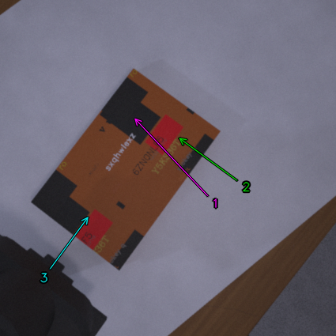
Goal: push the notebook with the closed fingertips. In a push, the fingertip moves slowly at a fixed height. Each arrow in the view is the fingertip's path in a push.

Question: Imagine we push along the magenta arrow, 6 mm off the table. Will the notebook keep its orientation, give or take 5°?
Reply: No
